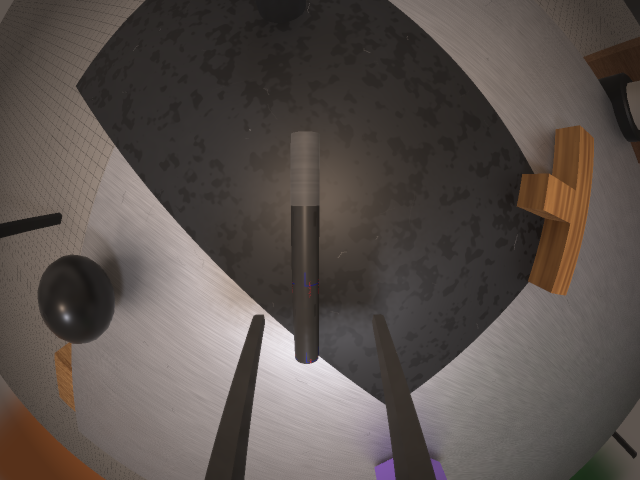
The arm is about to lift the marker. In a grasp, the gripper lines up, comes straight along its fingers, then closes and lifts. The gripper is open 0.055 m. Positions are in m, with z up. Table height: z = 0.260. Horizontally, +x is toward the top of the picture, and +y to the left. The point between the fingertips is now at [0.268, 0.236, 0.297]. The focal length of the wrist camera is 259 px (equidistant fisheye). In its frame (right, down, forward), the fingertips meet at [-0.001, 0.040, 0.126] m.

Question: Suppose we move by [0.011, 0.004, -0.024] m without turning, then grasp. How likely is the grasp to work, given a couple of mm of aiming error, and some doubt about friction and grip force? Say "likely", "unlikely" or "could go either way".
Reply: could go either way

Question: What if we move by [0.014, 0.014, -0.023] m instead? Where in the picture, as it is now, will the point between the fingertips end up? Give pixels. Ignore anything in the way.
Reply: [293, 278]

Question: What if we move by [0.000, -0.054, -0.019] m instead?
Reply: [409, 300]

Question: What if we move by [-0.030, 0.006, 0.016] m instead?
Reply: [306, 383]
